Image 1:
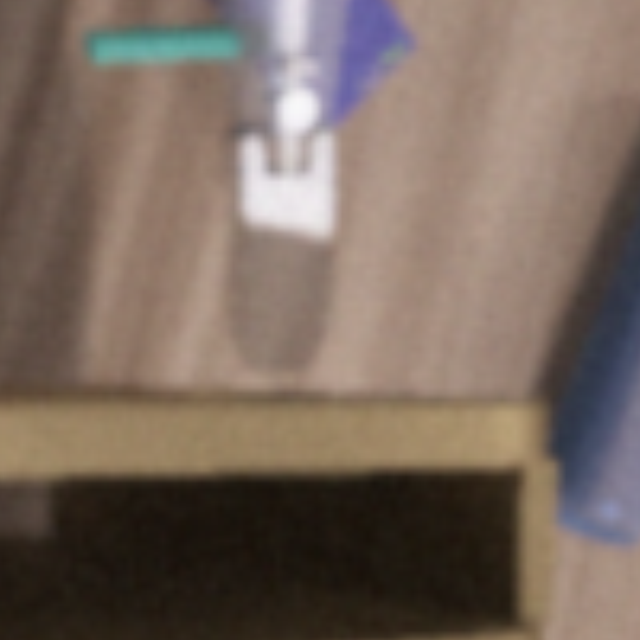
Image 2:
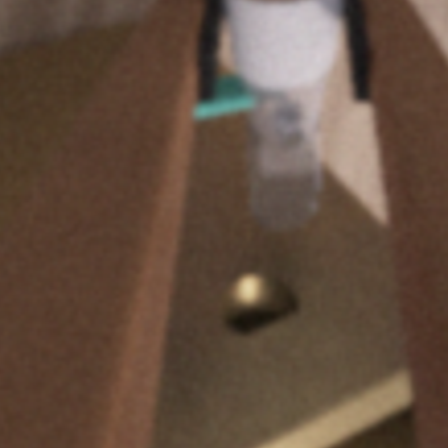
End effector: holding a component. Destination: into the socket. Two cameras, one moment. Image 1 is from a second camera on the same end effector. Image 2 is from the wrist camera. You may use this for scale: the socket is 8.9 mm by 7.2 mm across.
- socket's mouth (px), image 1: [247, 395]
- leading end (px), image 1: [276, 366]
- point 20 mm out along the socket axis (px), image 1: [250, 111]
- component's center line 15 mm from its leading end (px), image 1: [279, 176]
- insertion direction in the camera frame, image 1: [-0.01, 1.00, -0.02]
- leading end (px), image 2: [284, 216]
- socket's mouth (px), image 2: [260, 307]
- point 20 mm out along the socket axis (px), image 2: [261, 149]
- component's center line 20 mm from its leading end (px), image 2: [284, 112]
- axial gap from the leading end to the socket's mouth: 2.1 mm
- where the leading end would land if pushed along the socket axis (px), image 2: [283, 231]
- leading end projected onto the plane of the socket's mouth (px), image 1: [276, 393]
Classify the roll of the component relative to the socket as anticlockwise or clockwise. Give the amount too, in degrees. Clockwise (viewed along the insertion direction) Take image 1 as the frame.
17° clockwise
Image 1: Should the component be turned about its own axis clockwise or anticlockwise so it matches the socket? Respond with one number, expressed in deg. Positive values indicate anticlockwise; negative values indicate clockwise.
17
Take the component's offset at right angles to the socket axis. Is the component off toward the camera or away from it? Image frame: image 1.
away
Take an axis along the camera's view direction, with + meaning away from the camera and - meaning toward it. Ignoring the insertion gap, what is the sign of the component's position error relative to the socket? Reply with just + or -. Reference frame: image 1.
+
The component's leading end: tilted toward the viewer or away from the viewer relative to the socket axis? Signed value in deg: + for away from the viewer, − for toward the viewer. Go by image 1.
20
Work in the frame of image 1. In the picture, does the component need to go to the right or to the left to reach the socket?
It needs to go to the left.
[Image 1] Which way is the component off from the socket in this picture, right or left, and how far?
Right, 2.2 mm
